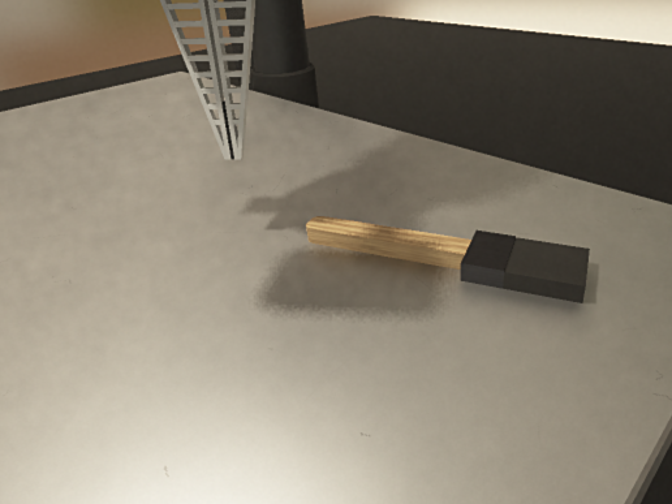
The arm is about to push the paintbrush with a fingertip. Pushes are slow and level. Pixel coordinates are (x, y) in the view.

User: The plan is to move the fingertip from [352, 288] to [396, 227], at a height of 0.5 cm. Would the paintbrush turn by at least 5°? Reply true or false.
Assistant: true
